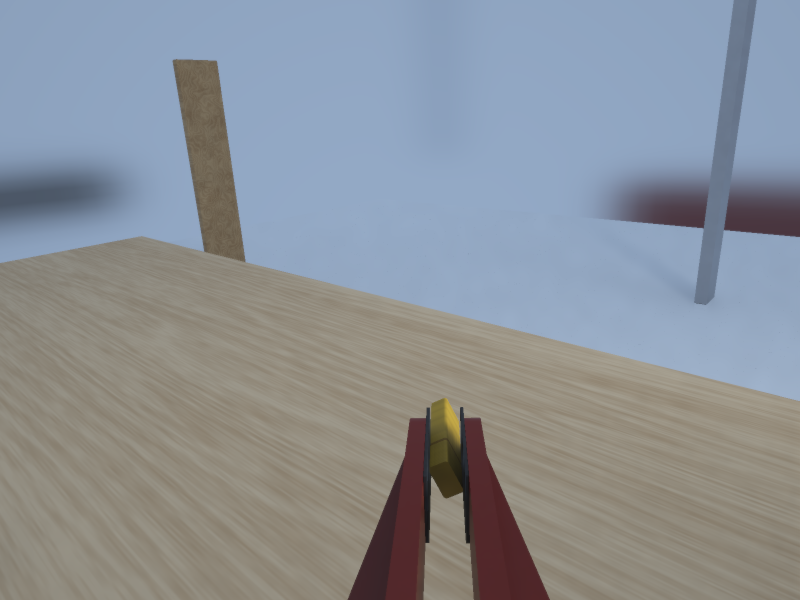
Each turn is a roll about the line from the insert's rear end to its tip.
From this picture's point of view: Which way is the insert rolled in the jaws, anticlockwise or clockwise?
anticlockwise
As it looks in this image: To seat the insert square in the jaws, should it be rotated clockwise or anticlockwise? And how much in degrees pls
clockwise, 25°
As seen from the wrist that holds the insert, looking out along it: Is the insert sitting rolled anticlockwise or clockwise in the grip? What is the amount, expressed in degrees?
anticlockwise, 25°
